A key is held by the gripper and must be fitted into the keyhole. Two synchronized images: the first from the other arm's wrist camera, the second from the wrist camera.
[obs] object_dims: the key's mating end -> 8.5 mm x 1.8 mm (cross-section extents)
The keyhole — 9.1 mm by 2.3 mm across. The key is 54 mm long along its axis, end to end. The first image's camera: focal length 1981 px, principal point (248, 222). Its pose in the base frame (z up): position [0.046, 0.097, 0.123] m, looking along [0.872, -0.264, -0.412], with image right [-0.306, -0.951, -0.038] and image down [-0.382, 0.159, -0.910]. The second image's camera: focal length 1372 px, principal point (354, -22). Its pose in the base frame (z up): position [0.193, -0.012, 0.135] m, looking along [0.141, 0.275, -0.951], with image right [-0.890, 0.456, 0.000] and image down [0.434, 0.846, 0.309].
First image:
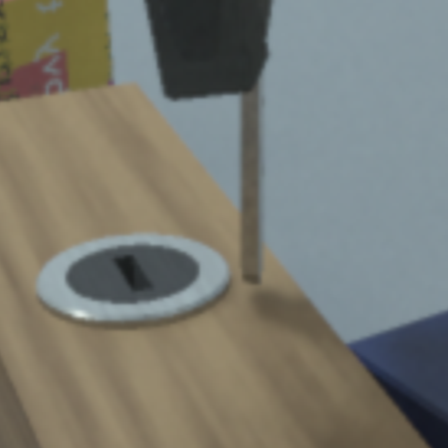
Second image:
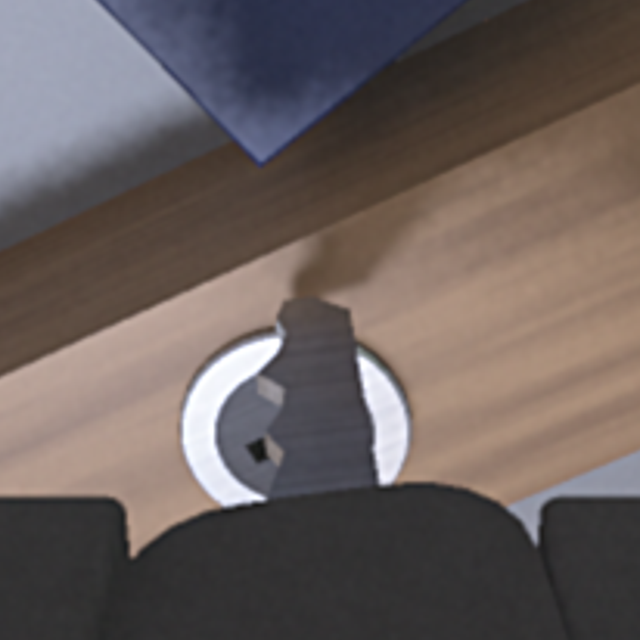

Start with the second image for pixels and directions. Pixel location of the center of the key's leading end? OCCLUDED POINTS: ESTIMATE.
(299, 307)
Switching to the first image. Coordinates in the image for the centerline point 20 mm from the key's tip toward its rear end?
(252, 108)
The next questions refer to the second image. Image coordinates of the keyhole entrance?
(295, 435)
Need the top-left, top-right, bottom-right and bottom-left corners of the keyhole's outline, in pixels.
(244, 444), (334, 405), (346, 425), (256, 464)
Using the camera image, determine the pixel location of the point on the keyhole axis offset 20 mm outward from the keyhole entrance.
(284, 600)
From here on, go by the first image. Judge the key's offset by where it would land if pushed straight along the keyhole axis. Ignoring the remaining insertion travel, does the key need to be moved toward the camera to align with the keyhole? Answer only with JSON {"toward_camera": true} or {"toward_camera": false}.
{"toward_camera": false}
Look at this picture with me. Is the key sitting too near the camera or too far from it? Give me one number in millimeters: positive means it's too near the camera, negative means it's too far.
+3.3 mm
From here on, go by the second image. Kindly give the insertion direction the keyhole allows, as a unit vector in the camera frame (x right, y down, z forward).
[0.00, -0.31, 0.95]
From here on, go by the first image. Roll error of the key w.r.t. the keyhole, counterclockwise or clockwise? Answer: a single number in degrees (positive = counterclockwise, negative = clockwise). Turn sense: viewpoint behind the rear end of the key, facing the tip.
-22
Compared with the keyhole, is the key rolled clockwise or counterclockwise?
clockwise
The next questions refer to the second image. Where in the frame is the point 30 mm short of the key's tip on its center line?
(322, 533)
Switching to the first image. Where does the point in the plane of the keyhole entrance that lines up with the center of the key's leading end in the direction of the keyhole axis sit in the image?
(253, 280)
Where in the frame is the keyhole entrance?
(132, 273)
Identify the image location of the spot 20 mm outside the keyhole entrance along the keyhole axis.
(120, 98)
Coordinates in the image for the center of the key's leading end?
(253, 277)
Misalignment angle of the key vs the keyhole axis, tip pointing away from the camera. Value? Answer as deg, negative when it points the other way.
6
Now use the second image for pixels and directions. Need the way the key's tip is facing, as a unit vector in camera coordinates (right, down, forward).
[-0.09, -0.26, 0.96]
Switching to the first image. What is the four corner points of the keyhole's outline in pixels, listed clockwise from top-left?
(111, 258), (132, 254), (154, 288), (132, 292)
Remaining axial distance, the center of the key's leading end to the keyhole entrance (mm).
0.3 mm
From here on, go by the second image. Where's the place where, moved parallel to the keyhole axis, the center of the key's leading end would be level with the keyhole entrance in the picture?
(299, 305)
